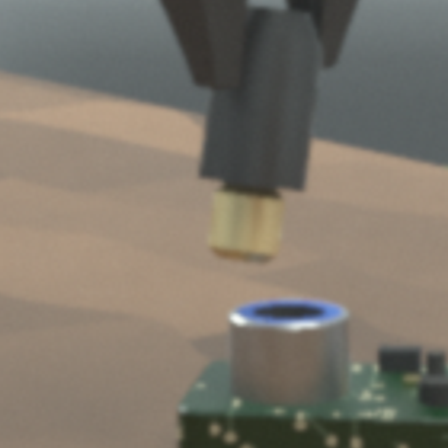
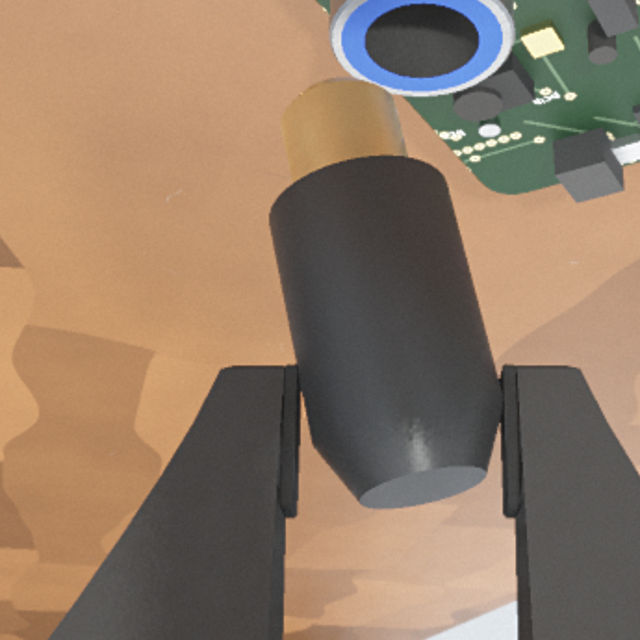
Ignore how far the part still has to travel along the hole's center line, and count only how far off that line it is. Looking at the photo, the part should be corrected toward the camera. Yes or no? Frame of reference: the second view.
No
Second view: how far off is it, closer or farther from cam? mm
closer, 3.1 mm
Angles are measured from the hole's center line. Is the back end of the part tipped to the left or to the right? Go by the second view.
right
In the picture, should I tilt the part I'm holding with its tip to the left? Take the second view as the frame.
No
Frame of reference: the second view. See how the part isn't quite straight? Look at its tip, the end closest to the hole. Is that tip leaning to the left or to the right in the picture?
Left
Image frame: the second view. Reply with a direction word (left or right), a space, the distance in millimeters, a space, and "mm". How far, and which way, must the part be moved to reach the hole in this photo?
right 10.2 mm
